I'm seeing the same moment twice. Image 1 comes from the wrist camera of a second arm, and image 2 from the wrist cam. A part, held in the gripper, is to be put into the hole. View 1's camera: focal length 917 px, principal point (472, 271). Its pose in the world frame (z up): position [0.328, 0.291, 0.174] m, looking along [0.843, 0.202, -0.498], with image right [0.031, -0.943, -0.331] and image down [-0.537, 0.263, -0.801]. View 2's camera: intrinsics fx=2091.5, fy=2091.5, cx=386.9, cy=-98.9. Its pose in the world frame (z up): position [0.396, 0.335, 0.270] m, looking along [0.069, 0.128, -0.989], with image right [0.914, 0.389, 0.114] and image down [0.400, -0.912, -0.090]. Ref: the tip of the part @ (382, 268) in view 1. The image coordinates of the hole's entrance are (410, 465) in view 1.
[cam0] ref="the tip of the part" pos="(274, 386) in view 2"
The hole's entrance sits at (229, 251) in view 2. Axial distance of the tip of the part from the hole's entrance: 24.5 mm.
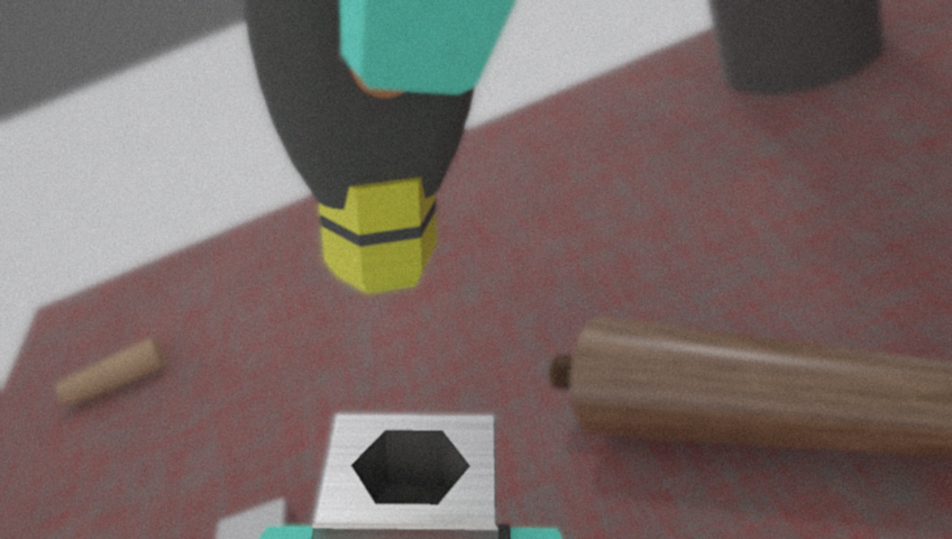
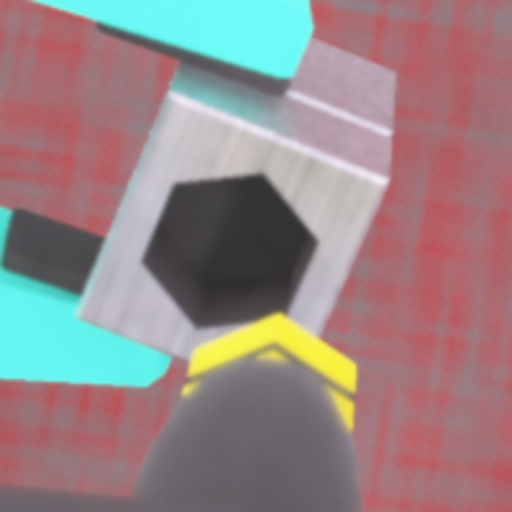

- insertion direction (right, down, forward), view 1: [0.00, 0.84, 0.54]
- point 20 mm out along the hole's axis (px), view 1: (403, 328)
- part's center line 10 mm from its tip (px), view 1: (377, 186)
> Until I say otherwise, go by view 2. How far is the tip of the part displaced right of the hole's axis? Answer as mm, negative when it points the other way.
5.1
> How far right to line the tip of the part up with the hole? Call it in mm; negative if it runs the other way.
-5.1
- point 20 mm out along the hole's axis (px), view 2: (202, 361)
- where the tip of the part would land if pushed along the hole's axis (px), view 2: (297, 247)
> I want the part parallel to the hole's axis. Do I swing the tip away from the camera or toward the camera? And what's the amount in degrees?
0°
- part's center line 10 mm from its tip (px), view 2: (262, 457)
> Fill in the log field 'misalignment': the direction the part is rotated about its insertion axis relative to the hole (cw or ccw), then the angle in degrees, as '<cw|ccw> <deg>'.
ccw 17
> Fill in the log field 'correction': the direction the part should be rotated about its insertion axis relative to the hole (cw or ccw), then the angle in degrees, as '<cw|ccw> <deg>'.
cw 17
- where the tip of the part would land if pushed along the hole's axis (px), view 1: (393, 437)
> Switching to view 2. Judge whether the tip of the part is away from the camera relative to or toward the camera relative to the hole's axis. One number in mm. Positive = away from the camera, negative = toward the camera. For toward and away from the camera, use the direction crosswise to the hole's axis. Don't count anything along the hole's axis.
-1.5
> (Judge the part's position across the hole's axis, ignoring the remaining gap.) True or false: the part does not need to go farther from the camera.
False
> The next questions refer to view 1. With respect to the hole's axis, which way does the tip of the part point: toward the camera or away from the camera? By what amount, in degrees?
0°
